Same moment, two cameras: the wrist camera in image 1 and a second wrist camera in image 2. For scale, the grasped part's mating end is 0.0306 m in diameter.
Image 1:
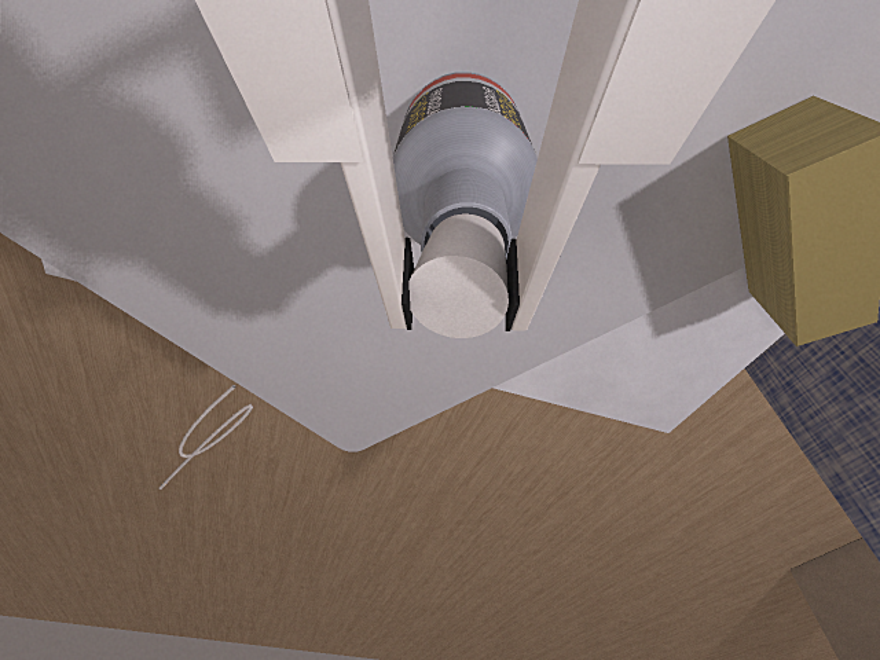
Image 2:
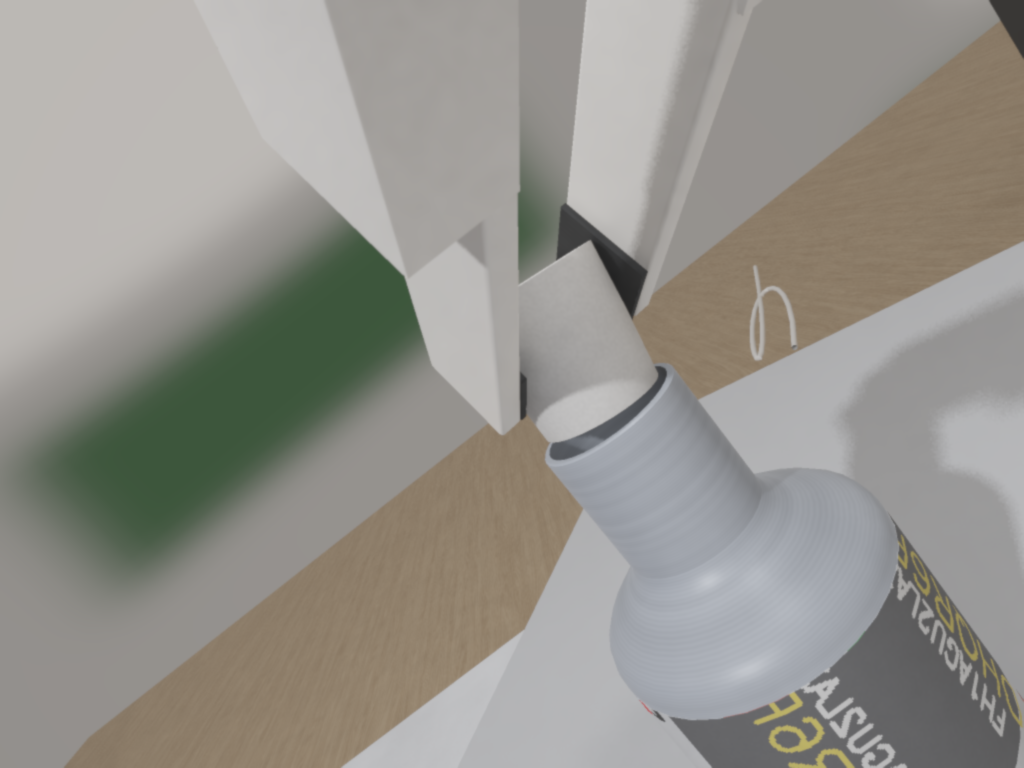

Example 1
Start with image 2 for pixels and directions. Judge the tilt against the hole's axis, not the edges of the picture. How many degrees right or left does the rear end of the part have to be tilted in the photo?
6° left.
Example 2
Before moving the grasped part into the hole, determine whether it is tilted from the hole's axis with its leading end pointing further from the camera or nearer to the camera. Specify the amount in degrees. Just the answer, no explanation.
nearer, 3°
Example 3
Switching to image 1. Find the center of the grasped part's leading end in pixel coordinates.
(466, 248)
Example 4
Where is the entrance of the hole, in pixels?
(466, 246)
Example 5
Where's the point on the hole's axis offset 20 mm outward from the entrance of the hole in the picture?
(467, 276)
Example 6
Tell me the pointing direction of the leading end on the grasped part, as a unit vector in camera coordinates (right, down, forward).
[0.14, -0.65, 0.74]
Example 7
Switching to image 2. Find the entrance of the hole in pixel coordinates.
(606, 411)
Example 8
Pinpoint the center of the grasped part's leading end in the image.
(601, 405)
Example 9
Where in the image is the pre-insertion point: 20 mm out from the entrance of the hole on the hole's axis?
(550, 340)
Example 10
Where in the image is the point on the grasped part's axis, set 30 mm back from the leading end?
(527, 287)
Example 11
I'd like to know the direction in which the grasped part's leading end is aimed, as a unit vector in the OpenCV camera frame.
[0.53, 0.84, 0.12]
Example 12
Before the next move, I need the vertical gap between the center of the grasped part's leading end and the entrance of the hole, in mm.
2 mm
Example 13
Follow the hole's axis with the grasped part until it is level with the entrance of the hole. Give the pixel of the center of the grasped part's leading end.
(606, 412)
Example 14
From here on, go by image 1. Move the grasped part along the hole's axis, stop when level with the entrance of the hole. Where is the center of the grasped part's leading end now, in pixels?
(466, 246)
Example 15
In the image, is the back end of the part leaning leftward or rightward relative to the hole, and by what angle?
Leftward, 7°
